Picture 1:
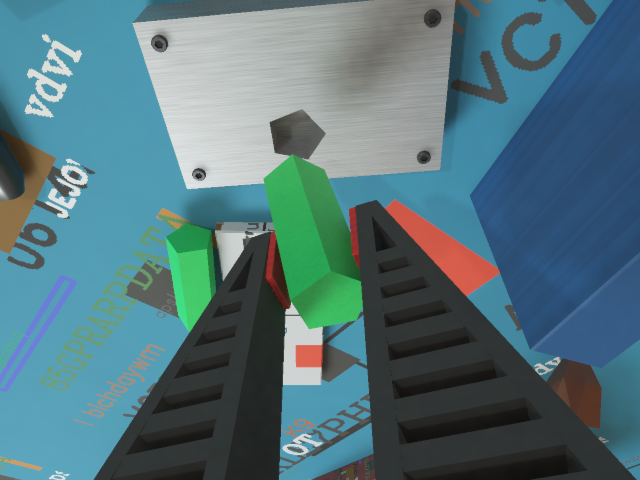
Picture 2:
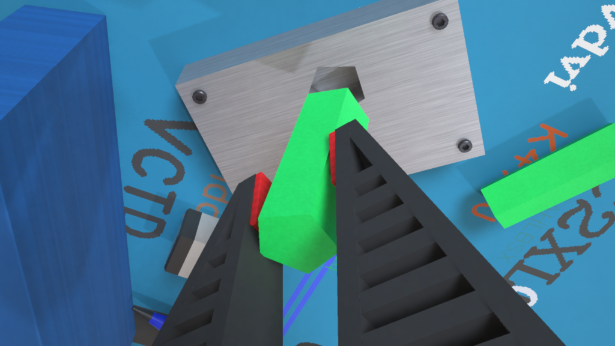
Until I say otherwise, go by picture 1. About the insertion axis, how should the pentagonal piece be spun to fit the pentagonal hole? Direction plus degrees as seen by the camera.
CW 15°

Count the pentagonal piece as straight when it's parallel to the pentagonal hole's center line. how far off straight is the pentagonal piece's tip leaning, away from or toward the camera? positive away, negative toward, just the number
+3°

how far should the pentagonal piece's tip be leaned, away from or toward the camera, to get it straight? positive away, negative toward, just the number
-3°

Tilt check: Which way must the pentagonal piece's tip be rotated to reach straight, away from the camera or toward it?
The tip must be rotated 3° toward the camera.

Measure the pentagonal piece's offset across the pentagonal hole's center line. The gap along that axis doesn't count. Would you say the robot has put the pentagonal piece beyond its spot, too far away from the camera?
Yes

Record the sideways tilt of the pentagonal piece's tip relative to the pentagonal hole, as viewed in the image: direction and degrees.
Left, 11°

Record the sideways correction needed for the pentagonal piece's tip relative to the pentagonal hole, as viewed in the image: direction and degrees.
Right, 11°

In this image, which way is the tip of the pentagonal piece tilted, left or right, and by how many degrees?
Left, 11 degrees
